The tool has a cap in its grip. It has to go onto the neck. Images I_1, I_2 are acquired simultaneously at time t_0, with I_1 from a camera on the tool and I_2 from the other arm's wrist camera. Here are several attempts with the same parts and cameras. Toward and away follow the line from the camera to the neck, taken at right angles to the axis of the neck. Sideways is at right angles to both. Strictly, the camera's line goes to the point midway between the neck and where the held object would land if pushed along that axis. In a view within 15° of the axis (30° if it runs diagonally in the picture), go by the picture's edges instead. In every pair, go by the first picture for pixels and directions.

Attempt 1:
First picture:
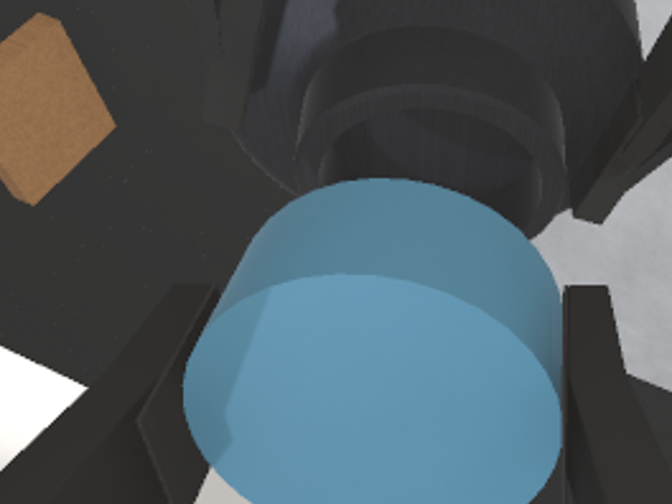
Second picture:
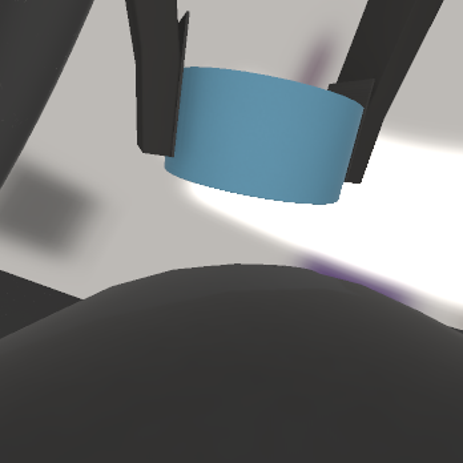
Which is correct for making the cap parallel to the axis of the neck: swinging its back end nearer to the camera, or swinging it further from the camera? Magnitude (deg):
further, 19°

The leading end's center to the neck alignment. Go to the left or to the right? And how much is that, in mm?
right, 4.2 mm

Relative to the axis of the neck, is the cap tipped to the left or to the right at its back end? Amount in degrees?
left, 6°
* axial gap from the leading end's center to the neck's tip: 31.1 mm

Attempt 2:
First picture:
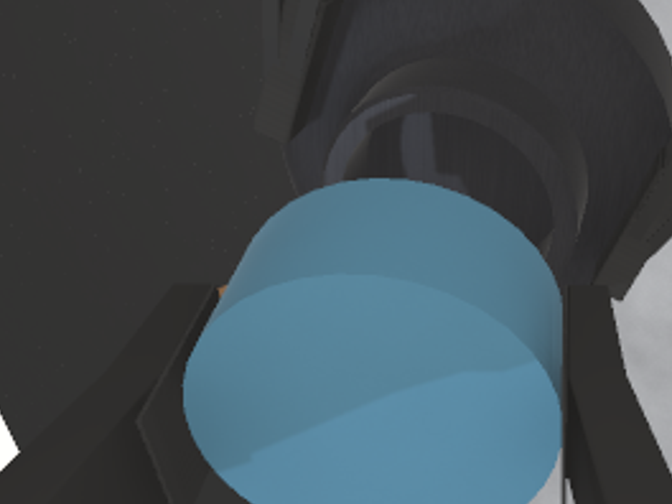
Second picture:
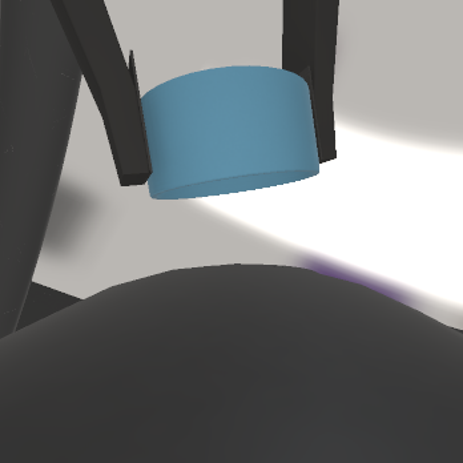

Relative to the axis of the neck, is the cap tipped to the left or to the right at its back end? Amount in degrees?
right, 8°

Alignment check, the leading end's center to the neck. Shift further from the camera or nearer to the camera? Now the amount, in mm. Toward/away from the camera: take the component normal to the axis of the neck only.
nearer, 4.9 mm
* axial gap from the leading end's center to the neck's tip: 29.6 mm

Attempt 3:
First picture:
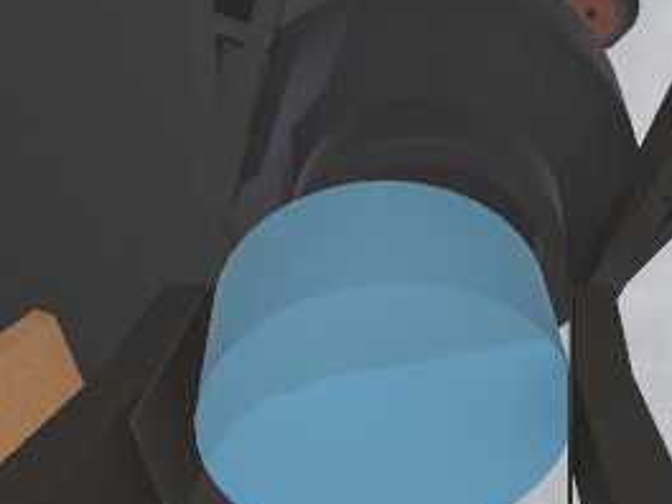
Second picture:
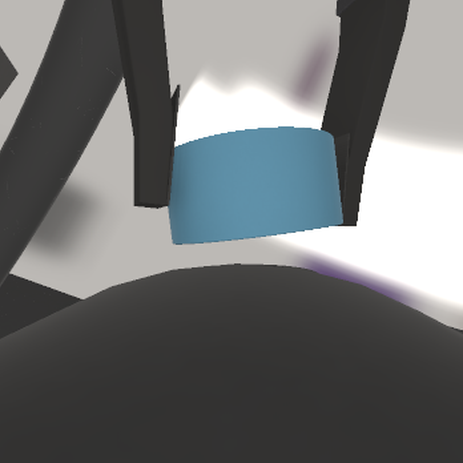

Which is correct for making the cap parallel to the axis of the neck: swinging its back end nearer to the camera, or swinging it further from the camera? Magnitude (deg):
0°

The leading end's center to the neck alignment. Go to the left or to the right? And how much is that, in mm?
right, 6.5 mm

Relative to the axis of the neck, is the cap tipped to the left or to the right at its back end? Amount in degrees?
right, 6°

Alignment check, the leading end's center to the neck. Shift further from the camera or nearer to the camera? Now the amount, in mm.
nearer, 3.1 mm
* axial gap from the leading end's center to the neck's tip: 13.6 mm
